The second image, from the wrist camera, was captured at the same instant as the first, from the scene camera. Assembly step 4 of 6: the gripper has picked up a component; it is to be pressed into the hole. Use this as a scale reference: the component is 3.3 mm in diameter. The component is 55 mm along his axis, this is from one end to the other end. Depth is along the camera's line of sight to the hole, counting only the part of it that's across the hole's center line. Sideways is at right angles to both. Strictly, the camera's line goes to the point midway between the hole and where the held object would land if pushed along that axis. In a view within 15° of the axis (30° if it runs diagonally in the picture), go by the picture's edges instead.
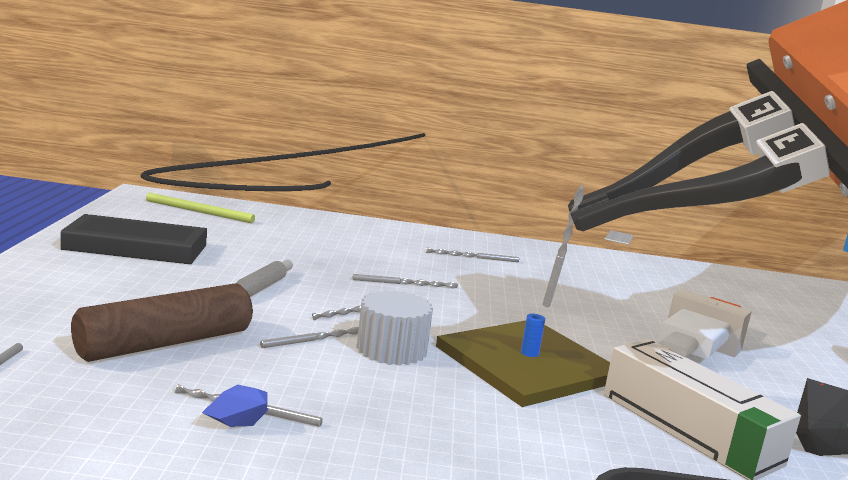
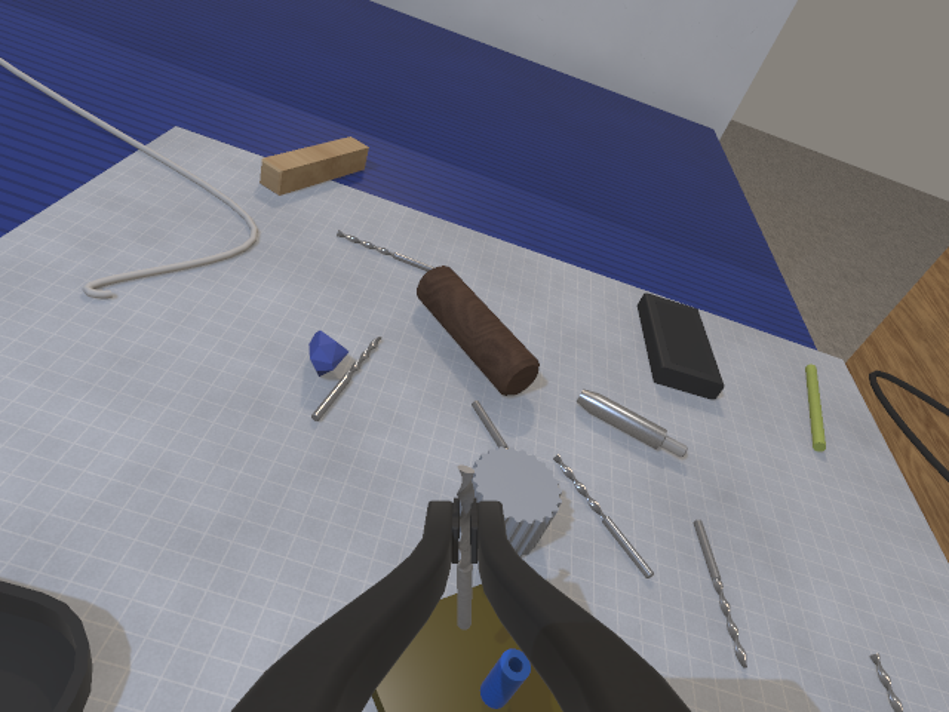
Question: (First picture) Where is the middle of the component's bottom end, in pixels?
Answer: [546, 305]
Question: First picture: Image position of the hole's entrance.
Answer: [536, 317]
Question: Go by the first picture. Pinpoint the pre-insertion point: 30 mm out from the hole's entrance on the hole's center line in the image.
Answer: [547, 251]
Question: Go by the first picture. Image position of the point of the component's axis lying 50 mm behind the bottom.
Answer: [577, 199]
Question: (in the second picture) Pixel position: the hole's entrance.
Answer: [515, 664]
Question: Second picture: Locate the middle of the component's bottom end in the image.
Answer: [464, 623]
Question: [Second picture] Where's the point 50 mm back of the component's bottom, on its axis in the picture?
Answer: [465, 488]
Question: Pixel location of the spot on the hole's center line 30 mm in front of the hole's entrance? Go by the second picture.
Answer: [561, 604]
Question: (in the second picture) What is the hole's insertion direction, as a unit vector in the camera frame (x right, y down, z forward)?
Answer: [-0.29, 0.73, 0.62]
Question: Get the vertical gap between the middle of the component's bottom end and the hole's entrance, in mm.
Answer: 13 mm
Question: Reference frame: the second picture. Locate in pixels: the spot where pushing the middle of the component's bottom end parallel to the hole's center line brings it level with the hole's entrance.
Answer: [449, 648]
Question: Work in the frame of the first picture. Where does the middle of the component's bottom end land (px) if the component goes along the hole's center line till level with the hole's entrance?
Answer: [541, 333]
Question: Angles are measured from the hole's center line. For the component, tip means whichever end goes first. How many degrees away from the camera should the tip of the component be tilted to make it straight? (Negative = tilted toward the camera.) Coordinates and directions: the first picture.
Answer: -16°
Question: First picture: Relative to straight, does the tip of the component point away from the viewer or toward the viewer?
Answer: away
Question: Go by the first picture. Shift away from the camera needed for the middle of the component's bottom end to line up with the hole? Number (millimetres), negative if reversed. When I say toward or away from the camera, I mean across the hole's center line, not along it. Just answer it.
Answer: 17
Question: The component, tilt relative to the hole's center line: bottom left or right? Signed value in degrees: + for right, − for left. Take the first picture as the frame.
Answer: -5
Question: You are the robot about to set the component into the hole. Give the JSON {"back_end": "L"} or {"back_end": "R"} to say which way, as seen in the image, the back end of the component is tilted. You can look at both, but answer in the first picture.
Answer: {"back_end": "R"}
